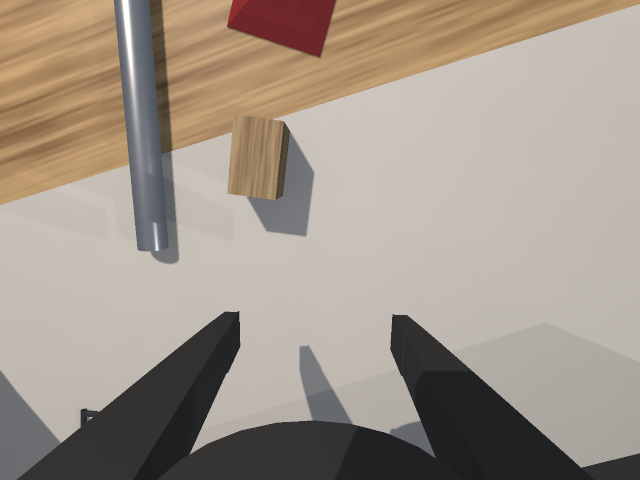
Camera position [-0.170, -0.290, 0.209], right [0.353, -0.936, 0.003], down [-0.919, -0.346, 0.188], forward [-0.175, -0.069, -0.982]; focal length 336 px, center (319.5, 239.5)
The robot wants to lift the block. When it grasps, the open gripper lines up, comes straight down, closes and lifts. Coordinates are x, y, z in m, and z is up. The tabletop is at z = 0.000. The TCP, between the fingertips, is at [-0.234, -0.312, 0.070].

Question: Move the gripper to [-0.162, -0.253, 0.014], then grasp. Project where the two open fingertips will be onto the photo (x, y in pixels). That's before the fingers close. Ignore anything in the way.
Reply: [202, 137] and [322, 140]

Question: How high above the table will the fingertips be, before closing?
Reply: 0.014 m

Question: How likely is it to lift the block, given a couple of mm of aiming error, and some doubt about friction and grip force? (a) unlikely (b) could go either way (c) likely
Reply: c
